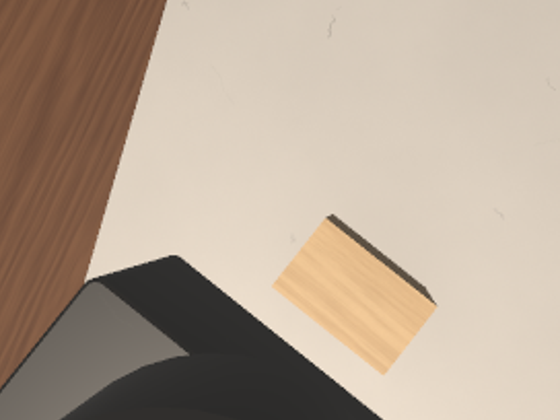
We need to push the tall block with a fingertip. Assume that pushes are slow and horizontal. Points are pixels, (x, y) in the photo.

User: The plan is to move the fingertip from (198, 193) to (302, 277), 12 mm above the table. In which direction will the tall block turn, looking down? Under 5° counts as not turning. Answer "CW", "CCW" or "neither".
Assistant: CCW
